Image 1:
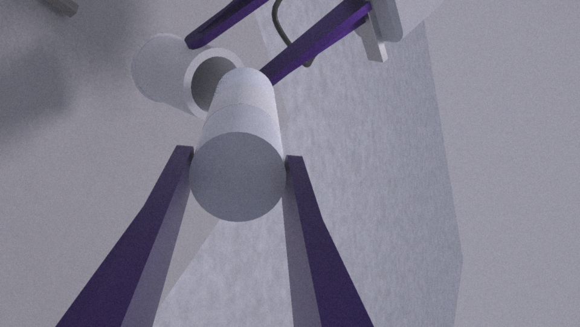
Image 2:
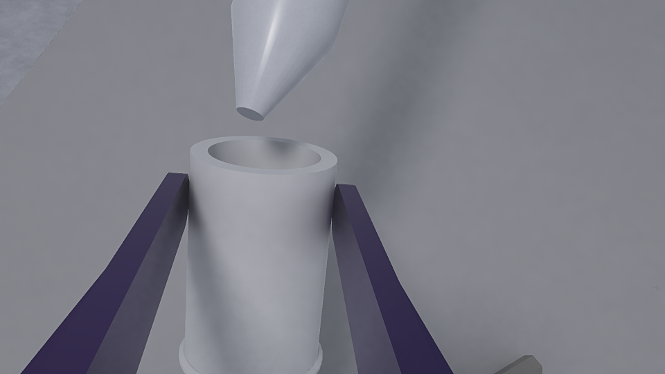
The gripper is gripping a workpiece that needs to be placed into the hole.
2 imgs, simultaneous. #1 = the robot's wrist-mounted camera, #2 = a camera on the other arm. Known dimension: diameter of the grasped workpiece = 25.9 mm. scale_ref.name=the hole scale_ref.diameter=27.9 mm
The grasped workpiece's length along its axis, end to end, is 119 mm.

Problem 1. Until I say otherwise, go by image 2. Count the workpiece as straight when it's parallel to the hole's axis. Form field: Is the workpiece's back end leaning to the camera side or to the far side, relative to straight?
The back end leans 31.6° to the far side.
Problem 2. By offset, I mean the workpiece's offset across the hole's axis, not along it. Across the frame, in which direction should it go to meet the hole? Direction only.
right
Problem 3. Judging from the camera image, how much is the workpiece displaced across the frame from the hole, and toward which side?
4.1 mm toward the left
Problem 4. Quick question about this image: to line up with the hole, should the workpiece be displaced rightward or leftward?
It should be displaced rightward.
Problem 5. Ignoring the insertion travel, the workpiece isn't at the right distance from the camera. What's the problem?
It's too close to the camera.
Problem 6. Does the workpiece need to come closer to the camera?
No.
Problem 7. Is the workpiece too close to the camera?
Yes.
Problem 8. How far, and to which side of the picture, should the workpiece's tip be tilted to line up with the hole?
15.9° to the right
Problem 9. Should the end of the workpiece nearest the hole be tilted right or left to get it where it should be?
right
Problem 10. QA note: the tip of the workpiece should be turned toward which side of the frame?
Right
